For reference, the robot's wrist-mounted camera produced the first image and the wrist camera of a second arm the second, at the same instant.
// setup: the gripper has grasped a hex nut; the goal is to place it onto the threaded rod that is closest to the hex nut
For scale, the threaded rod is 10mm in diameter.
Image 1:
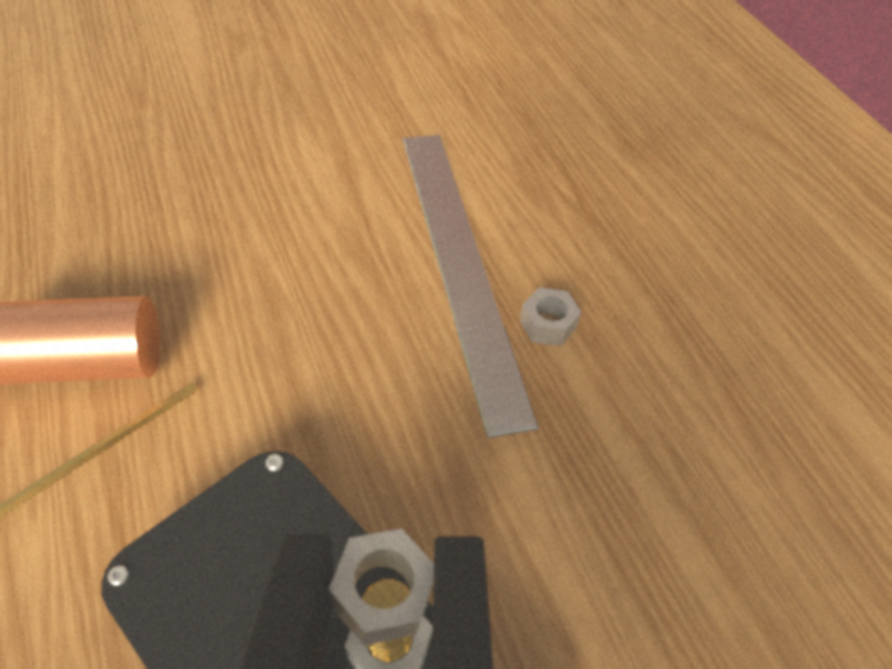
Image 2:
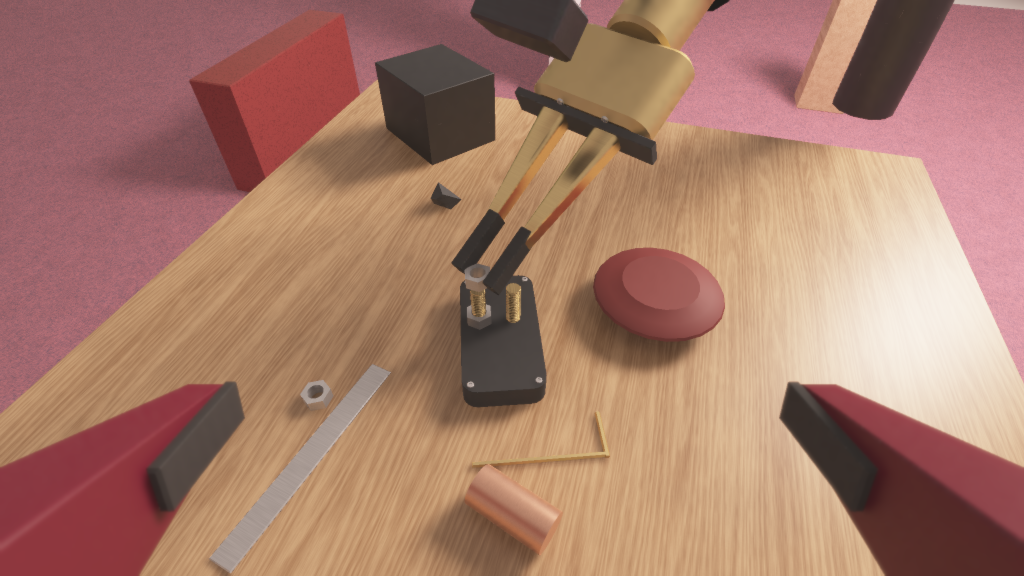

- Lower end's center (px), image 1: (381, 594)
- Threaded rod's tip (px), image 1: (387, 604)
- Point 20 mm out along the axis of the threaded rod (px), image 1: (385, 566)
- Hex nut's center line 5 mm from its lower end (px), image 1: (383, 585)
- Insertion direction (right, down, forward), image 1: [-0.05, 0.61, 0.79]
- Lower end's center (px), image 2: (478, 282)
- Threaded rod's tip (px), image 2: (477, 290)
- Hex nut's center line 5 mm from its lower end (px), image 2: (478, 276)
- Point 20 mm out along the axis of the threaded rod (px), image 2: (476, 267)
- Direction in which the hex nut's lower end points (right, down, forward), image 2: [0.05, 0.73, 0.68]
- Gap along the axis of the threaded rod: 7 mm
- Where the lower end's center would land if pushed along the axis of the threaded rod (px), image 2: (479, 290)
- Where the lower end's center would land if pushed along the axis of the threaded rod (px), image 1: (382, 607)
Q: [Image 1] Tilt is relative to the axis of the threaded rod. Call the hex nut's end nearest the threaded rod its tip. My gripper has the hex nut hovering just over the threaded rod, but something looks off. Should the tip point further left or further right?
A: Further right.
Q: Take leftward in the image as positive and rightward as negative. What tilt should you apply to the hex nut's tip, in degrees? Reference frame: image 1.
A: -4°
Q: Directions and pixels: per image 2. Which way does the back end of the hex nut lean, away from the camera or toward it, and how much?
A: Away from the camera, 3 degrees.
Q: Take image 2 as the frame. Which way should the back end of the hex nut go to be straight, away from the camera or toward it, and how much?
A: Toward the camera, 3 degrees.
